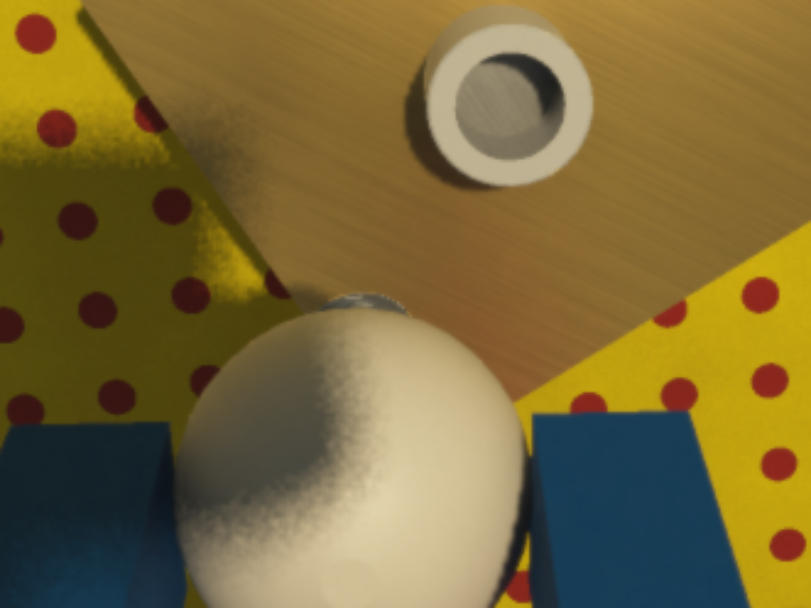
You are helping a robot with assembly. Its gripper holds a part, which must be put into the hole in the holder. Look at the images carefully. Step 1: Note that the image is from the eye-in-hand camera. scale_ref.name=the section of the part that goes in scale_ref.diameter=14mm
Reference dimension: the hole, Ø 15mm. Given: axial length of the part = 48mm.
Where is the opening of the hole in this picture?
(510, 107)

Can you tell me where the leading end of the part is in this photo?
(362, 348)

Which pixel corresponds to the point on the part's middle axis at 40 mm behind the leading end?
(352, 533)

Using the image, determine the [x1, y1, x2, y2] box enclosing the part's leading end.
[300, 290, 423, 405]

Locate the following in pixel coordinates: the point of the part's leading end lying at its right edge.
(422, 341)

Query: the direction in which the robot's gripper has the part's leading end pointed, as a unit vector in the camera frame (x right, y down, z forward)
[-0.03, -0.23, 0.97]

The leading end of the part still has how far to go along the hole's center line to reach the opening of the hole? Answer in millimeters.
Hard to tell from nearly end-on: probably 38 to 58 mm. A side view would settle it.

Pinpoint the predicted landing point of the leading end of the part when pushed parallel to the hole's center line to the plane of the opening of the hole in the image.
(368, 236)

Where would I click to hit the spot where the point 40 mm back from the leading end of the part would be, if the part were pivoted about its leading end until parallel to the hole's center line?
(352, 533)

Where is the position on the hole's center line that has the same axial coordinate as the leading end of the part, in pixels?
(541, 188)

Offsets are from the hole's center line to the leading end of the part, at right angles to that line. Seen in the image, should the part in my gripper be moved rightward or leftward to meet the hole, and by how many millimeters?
Rightward, 21.5 mm

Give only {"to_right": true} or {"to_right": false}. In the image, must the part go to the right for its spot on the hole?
{"to_right": true}

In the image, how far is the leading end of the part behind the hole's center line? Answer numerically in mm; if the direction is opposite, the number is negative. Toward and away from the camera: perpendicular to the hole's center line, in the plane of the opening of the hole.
15.6

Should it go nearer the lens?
Yes
